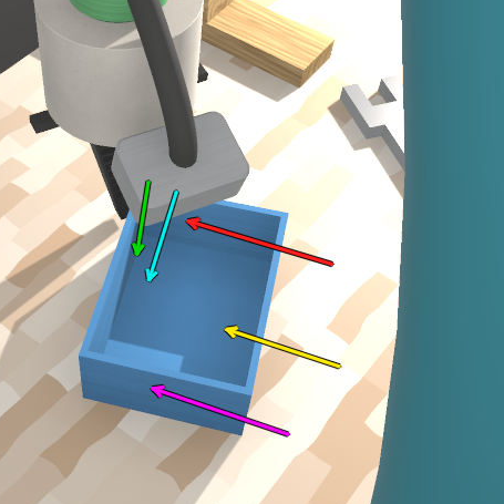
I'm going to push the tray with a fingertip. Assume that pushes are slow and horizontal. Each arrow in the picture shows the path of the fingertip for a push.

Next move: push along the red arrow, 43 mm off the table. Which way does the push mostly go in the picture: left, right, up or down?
left

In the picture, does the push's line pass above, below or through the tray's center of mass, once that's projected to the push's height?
Above it

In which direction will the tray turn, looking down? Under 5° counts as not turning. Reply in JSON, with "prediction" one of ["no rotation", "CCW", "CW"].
{"prediction": "CCW"}
